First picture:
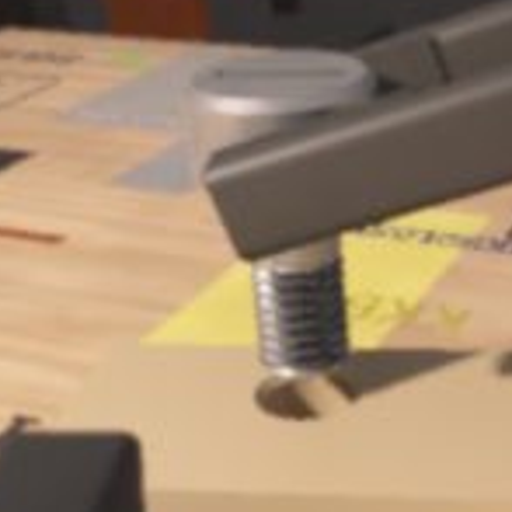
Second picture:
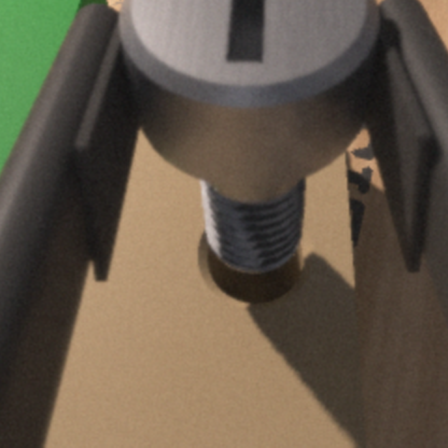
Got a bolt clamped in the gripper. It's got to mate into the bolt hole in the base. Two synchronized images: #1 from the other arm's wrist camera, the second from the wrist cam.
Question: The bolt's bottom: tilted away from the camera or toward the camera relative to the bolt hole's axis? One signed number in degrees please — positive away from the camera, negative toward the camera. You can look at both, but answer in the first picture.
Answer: 0
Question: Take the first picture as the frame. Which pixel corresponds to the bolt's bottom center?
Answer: (306, 357)
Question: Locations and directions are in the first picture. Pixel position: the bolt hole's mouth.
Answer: (310, 391)
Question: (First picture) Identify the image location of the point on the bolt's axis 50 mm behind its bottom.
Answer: (285, 137)
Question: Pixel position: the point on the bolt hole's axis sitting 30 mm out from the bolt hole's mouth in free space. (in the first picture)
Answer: (298, 266)
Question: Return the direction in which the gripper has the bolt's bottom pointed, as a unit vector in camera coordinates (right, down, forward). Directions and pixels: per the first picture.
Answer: [0.03, 0.90, 0.43]
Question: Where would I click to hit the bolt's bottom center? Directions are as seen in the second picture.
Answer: (254, 230)
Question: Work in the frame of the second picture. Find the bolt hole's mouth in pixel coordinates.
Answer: (255, 252)
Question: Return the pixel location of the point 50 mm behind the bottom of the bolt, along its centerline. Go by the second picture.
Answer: (250, 59)
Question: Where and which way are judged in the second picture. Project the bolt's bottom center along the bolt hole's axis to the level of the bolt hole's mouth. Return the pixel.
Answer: (255, 251)
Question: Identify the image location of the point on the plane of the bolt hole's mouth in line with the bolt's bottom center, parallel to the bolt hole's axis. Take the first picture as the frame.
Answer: (309, 390)
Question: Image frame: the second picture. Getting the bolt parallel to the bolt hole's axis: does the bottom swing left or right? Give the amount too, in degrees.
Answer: 0°
